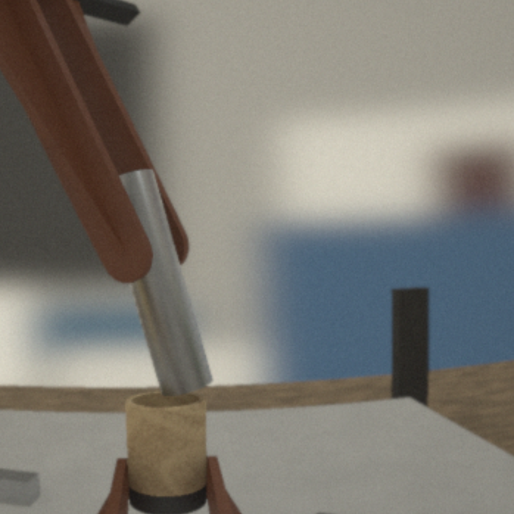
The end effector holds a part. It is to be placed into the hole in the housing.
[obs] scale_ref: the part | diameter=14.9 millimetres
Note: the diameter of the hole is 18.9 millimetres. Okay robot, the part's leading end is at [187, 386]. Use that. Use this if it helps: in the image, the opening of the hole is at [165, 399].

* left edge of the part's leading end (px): [161, 393]
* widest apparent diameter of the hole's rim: 68 px
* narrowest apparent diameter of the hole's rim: 15 px
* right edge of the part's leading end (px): [212, 379]
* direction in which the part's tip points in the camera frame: [0.27, 0.96, -0.06]
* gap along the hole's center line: 3 mm
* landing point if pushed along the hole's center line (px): [187, 397]
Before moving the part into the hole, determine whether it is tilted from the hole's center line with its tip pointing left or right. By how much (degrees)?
14° right
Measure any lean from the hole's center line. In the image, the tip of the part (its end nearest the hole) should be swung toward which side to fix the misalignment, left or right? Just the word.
left
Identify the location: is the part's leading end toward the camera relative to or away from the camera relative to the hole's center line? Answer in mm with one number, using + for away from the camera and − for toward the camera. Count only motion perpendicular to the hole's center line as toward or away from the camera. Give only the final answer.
2
